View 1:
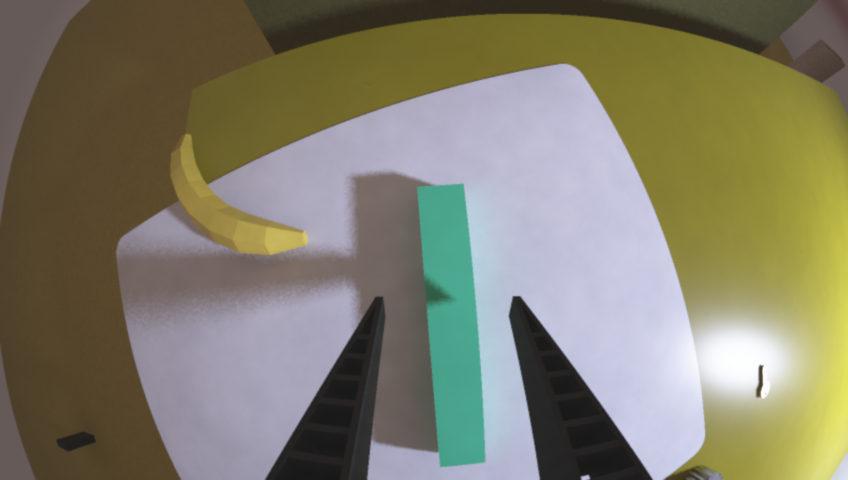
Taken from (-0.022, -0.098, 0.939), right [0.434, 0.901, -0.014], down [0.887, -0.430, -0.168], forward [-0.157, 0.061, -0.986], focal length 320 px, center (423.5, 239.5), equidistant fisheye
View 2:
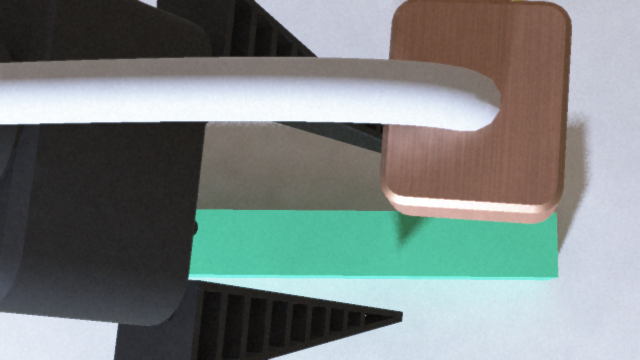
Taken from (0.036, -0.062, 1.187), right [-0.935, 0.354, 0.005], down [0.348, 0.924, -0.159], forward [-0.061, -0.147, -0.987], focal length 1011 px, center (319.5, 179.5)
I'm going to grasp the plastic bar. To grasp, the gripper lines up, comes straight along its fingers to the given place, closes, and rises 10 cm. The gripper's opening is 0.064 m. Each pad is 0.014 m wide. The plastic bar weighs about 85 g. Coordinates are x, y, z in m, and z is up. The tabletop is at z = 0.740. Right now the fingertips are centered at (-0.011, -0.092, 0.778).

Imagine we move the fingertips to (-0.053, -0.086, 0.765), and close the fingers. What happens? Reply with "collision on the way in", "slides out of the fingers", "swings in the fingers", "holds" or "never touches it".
never touches it

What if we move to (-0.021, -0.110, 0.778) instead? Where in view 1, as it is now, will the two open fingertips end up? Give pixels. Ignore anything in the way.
(345, 303) and (471, 305)

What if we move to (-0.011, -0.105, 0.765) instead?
(366, 315) and (483, 315)

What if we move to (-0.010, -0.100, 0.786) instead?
(367, 315) and (499, 315)
